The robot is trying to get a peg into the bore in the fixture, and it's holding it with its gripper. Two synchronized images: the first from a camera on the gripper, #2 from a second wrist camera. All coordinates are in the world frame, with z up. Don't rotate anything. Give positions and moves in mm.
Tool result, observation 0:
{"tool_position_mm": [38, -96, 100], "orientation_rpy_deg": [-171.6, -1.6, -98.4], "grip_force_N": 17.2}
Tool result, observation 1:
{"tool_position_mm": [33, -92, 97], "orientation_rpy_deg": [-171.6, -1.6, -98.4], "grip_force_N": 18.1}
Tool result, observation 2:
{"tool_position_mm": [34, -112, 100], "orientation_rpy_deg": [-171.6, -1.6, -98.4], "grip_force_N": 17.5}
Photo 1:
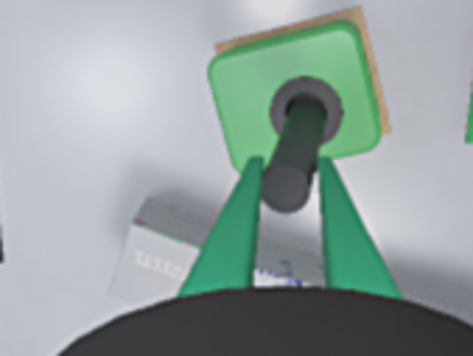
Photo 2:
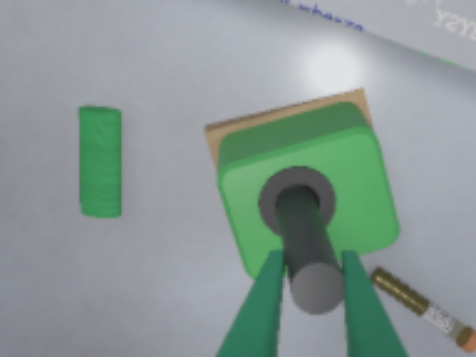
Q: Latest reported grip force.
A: 17.5 N
